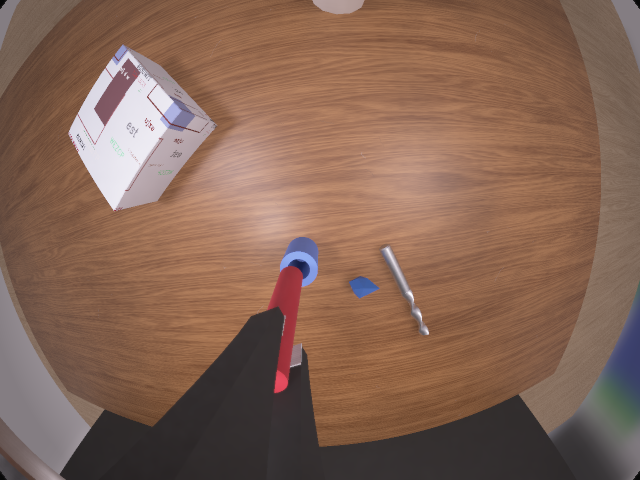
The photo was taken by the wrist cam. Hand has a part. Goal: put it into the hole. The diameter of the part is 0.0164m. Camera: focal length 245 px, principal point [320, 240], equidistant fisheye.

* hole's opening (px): [298, 269]
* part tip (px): [291, 276]
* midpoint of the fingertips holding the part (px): [280, 334]
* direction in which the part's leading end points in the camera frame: [0.00, -0.29, 0.96]
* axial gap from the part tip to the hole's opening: 13.4 mm
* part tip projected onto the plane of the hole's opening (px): [293, 269]
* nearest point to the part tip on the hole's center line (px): [297, 276]
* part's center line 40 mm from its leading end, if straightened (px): [283, 305]
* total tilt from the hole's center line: 2°
